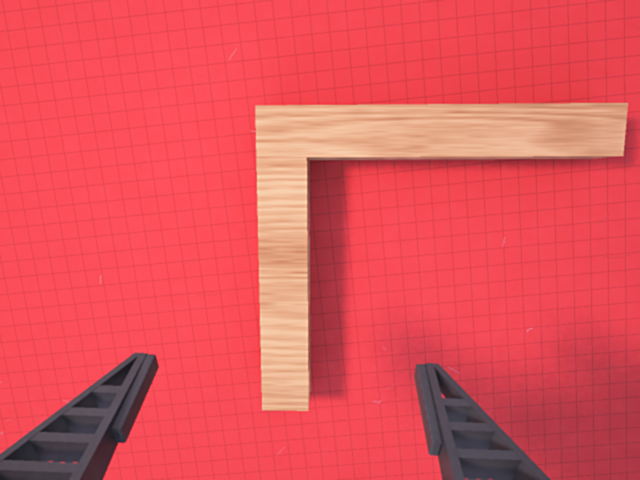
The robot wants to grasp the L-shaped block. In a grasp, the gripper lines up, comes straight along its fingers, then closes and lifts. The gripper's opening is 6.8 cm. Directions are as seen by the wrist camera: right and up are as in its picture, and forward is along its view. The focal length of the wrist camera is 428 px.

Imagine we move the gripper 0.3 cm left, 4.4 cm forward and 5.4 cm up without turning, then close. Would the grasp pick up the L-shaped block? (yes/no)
no

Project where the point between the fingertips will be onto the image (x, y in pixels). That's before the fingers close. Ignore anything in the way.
(286, 183)

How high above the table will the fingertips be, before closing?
5.0 cm
